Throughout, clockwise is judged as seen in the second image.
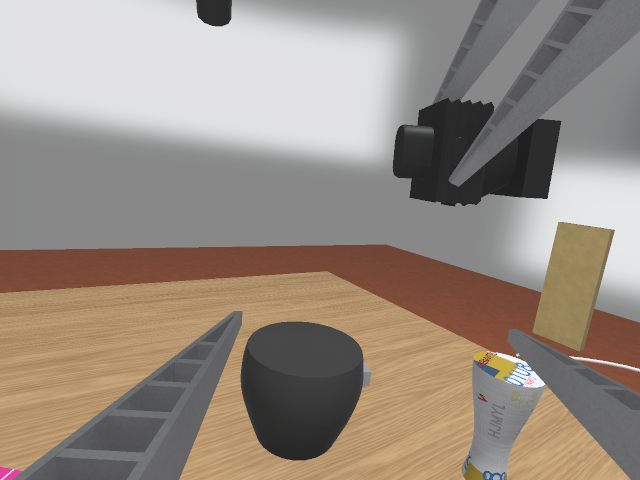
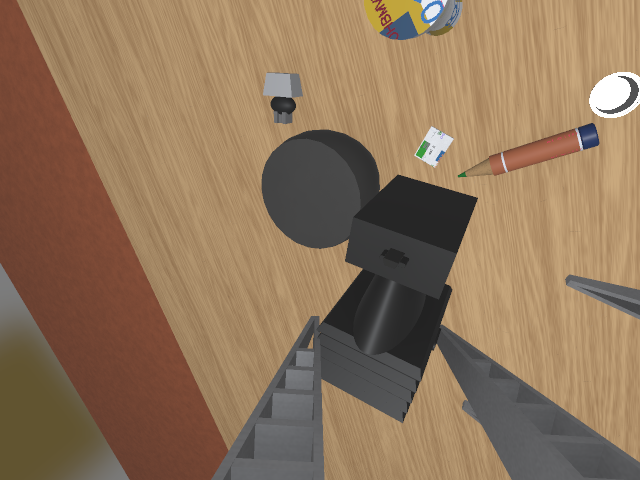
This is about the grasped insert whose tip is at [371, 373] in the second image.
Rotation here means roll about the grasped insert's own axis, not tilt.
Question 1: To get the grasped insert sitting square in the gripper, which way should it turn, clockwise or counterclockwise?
Counterclockwise
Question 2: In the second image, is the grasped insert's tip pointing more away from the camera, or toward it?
Away
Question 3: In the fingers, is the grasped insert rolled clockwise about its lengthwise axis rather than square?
Yes
